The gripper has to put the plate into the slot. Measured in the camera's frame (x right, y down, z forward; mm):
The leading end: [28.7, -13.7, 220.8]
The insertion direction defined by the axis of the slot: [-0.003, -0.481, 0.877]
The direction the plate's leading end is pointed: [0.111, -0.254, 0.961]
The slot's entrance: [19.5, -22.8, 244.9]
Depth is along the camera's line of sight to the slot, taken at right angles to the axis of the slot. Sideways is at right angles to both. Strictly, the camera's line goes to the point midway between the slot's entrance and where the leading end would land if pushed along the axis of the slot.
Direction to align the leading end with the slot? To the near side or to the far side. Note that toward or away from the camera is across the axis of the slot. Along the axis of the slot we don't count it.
far side

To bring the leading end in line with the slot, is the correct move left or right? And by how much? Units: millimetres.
left, 9.7 mm

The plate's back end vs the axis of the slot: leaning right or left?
left

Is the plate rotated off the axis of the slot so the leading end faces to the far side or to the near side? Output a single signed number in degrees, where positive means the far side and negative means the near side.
15
